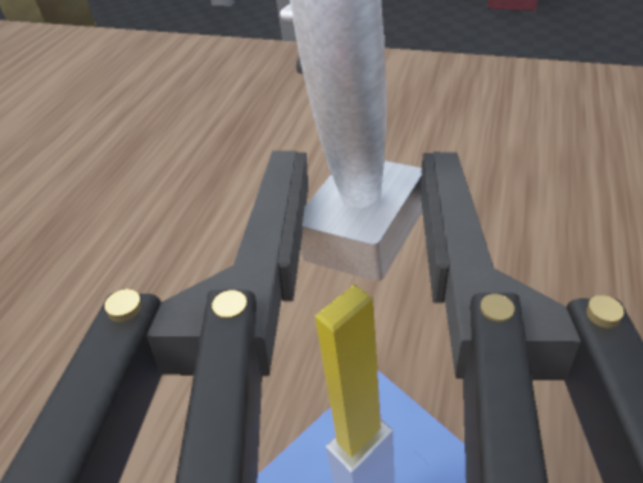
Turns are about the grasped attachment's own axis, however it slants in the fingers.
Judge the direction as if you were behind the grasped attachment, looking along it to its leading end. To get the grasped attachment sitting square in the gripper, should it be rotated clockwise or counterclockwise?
counterclockwise

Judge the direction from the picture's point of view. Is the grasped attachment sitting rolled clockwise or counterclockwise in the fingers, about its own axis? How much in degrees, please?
25° clockwise
